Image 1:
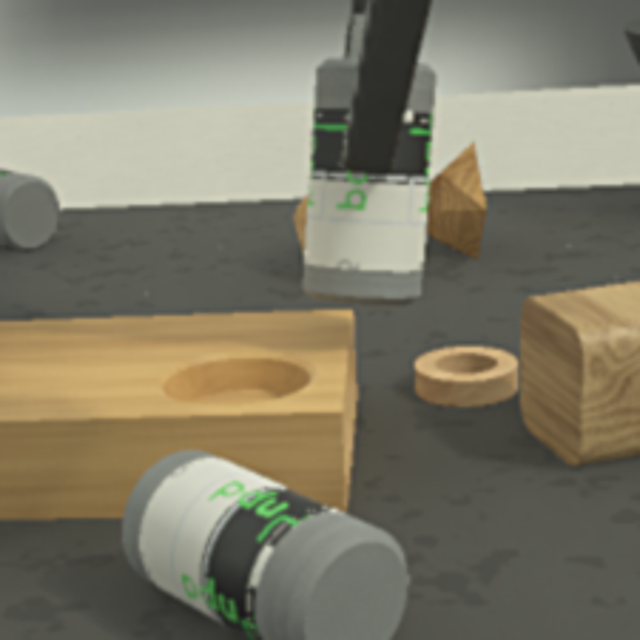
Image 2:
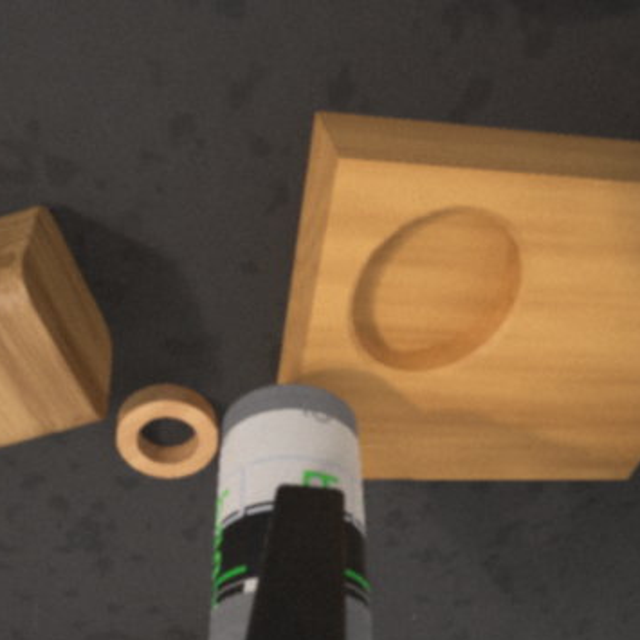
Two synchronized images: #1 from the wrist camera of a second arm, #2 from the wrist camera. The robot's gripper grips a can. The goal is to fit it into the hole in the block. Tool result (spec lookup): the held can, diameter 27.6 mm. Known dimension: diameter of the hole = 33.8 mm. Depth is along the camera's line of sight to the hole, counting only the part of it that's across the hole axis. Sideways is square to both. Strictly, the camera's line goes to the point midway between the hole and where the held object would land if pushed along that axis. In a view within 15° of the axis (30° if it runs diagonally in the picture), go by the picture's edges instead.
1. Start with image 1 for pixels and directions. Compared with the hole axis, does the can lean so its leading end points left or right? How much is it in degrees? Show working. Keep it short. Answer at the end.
Leading end at (360, 300)
20 mm back along its center line: (366, 214)
If it were straight, that would be at (357, 216)
The difference has a component of 9.9 px right
At about 4.33 px/mm, that's 9.9 / 4.33 = 2.3 mm
Its rear end leans asin(2.3 / 20) = 7° that way, so its leading end points left
Answer: 7° left
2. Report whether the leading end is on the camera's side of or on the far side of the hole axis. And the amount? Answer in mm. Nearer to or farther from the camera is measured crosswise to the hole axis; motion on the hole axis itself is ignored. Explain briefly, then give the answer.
Image 1: leading end at (360, 300), hole at (236, 376)
Image 2: leading end at (289, 423), hole at (437, 302)
Let g be the gap along the axis, d the offset away from image 1's camera, and s the offset to the right in image 1
s ≈ 29.7 mm
In image 1 it looks 15.8 mm out along the axis: 0.94 g + 0.33 d - 0.02 s = 15.8
In image 2 it looks -35.8 mm across the axis (right is positive): -0.6 d - 0.8 s = -35.8
Solving: g = 10.4 mm, d = 20.1 mm
Answer: 20.1 mm to the far side
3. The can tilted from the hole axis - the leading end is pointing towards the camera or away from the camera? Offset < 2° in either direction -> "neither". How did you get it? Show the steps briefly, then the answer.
If it were straight, the can would be seen about 73° from end-on
It's seen about 85° from end-on
Its rear end leans 85 - 73 = 12° away from the camera, so its leading end points towards the camera
Answer: Towards
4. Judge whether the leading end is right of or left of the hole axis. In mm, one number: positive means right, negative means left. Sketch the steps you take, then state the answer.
Leading end at (360, 300), hole at (236, 376)
Gap along the axis ≈ 10.1 mm
Pushed straight in, it lands at (362, 341)
Its miss has a component of 127.7 px right
Scale that way ≈ 4.31 px/mm
Offset = 127.7 / 4.31 = 29.6 mm
Answer: 29.6
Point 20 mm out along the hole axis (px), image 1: (230, 291)
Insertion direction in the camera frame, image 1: [0.07, 0.92, 0.39]
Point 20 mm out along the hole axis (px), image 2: (469, 361)
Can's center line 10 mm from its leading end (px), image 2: (289, 462)
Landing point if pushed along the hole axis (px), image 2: (283, 393)
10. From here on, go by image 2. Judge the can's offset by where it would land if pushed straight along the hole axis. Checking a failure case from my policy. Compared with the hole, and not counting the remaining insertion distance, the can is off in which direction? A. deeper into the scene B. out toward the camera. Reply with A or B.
A
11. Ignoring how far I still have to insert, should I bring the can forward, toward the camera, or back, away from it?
I should bring it forward.
